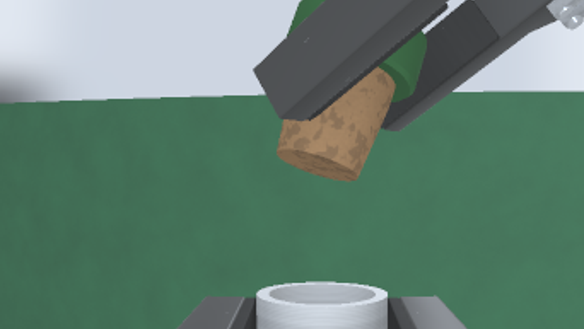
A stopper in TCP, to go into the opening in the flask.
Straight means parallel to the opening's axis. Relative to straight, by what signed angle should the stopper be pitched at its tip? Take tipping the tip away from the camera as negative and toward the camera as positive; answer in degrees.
-14°
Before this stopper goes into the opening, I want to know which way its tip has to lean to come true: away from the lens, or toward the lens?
Away from the lens
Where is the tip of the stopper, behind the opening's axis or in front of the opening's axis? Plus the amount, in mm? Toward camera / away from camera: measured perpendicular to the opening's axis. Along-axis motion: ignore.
Behind, 1.7 mm
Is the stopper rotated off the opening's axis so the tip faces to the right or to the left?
Left
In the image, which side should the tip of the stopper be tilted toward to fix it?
Right
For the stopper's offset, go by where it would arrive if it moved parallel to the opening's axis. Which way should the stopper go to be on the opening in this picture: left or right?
right
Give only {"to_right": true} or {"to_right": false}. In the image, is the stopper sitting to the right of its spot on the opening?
{"to_right": false}
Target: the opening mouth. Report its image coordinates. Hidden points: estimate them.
(322, 293)
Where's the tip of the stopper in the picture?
(317, 165)
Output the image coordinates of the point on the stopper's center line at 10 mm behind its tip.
(330, 125)
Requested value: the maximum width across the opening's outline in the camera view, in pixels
107 px
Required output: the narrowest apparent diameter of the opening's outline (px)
20 px
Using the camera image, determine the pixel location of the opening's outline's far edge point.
(322, 284)
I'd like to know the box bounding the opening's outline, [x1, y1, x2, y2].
[268, 284, 375, 304]
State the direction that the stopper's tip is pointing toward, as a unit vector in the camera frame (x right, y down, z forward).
[-0.30, 0.92, -0.27]
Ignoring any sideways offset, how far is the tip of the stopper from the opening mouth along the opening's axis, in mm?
28.9 mm
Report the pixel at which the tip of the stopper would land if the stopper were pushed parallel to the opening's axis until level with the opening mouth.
(316, 292)
